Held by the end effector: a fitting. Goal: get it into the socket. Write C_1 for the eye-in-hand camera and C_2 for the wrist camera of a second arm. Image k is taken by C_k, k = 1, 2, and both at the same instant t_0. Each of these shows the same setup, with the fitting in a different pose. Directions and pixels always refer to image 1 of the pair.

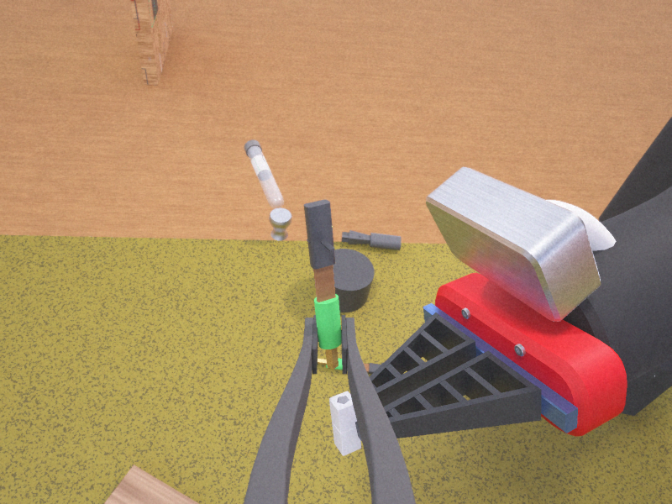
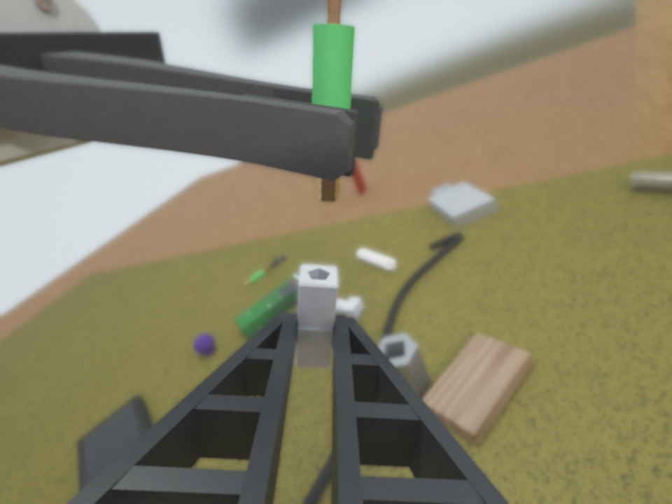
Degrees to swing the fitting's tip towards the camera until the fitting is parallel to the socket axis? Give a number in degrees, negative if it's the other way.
2

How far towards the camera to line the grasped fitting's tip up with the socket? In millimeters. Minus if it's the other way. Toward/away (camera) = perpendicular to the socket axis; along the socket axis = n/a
0

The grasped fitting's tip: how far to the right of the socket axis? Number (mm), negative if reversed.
-2

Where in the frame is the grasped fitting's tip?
[332, 365]

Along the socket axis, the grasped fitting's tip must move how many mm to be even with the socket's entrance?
16 mm

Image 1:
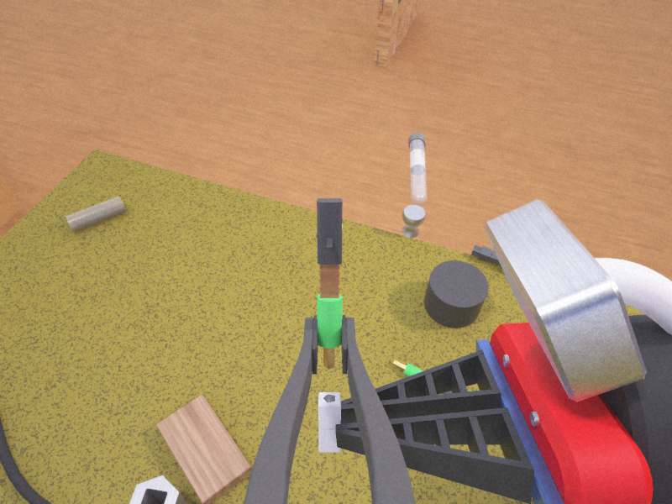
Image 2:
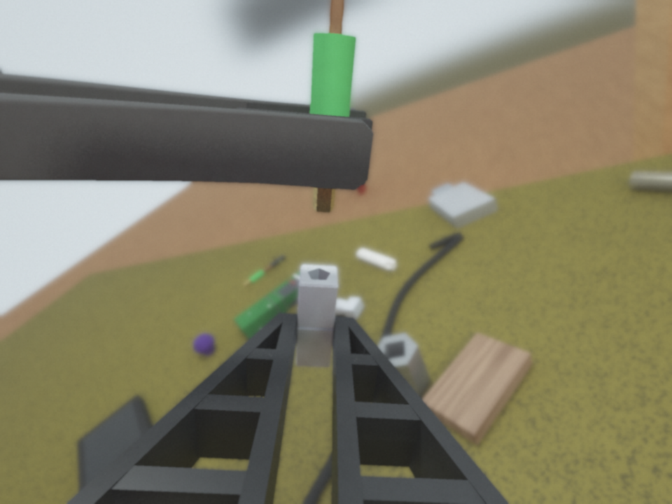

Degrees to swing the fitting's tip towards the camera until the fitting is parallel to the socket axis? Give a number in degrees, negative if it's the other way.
0

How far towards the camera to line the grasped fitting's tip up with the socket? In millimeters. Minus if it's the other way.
0

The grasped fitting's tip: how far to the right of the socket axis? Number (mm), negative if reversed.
0

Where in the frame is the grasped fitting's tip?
[329, 365]

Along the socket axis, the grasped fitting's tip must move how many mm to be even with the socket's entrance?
15 mm

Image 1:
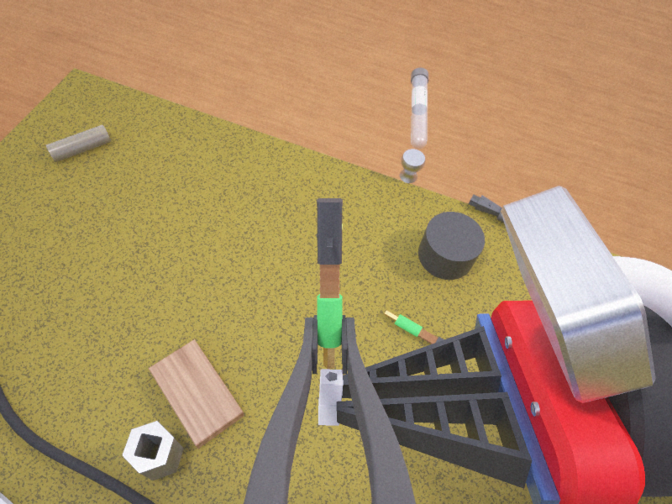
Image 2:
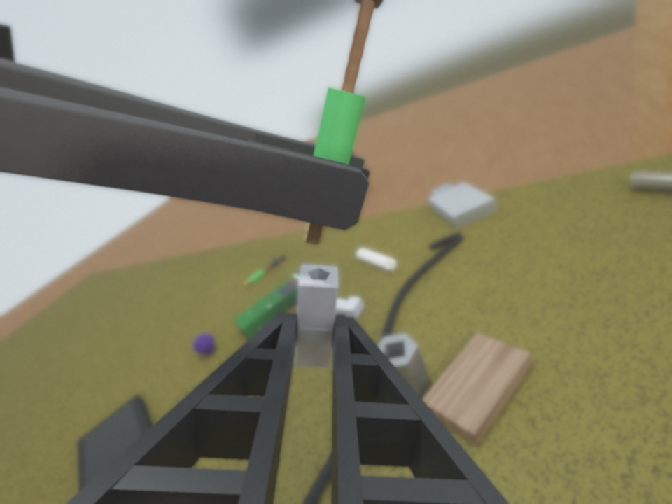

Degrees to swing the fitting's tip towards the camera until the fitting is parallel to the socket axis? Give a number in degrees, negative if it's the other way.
-9

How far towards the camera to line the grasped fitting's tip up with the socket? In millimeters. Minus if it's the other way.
-2

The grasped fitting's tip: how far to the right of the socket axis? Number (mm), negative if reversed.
-1

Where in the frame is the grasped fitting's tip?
[329, 365]

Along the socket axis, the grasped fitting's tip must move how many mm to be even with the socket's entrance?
7 mm

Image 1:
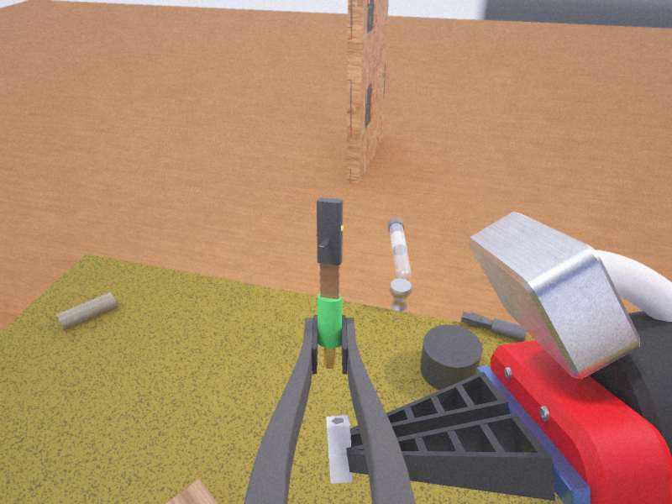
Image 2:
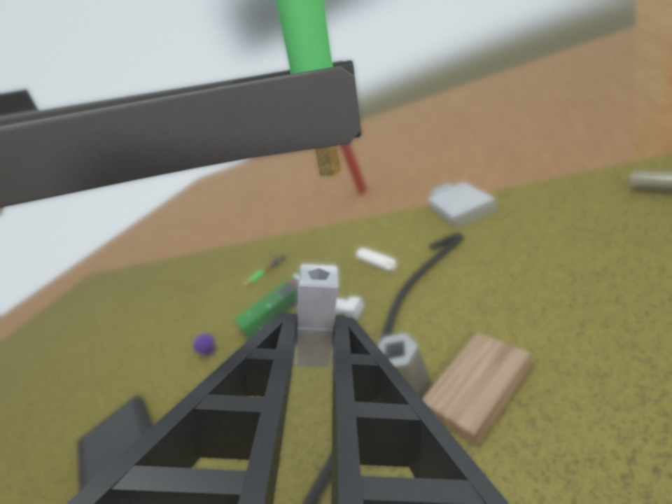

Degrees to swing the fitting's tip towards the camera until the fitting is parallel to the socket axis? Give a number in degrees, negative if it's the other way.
13

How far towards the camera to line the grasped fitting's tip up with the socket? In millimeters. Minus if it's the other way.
1

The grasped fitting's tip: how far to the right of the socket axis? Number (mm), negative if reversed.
-2

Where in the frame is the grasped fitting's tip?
[329, 365]

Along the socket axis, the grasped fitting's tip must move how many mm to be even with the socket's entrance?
22 mm

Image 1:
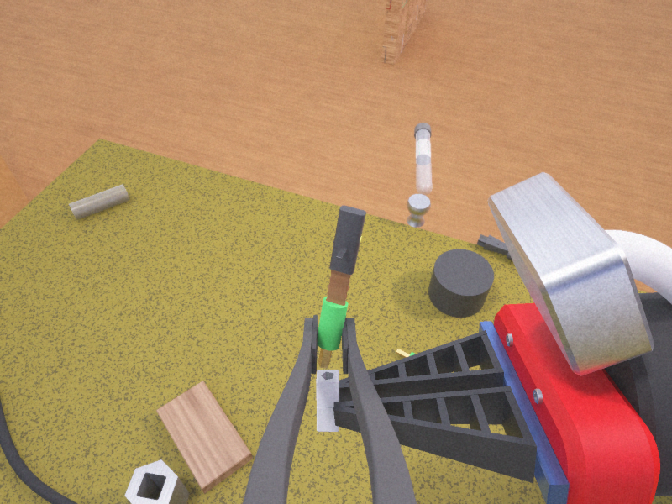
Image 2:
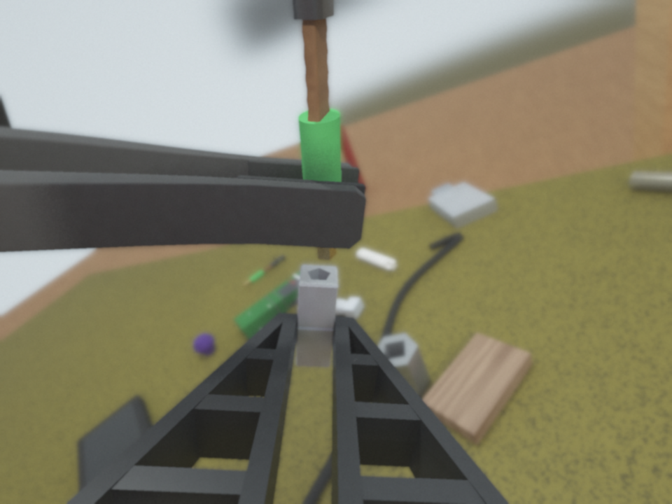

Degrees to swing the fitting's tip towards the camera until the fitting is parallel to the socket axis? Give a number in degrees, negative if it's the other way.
6

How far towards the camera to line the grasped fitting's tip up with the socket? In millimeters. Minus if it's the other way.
1

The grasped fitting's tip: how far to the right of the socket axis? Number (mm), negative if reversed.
-2

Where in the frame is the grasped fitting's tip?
[323, 364]

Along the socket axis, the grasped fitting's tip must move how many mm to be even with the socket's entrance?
4 mm

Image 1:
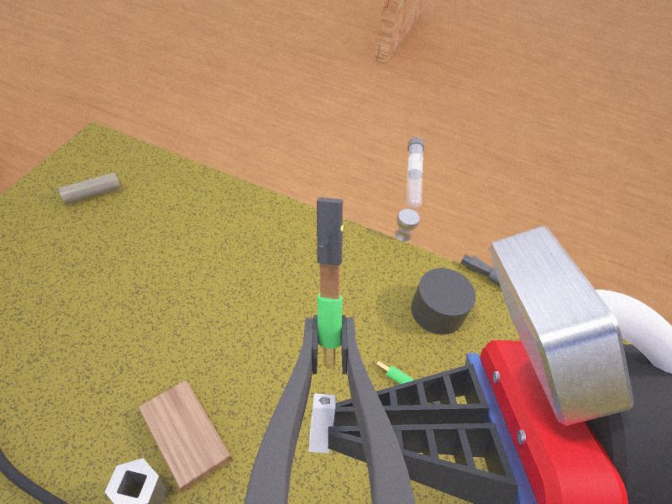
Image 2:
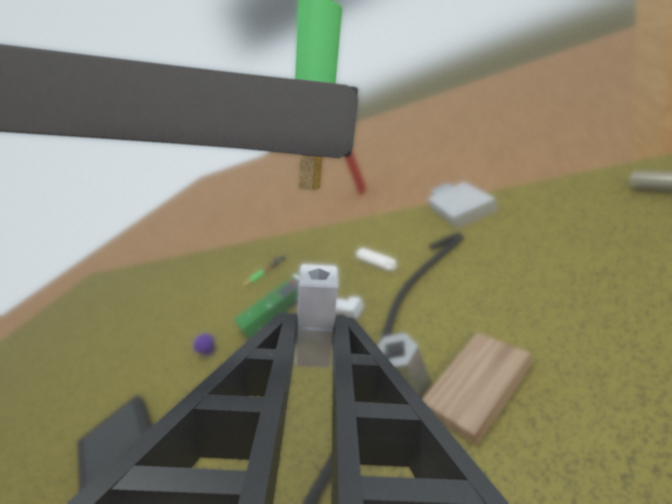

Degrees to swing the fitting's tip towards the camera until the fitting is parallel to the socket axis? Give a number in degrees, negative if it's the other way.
-1

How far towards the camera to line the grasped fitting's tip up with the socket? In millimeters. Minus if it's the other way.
-3

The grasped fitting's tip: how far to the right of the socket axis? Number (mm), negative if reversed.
0

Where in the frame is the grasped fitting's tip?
[329, 365]

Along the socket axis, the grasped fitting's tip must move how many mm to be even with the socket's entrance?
19 mm
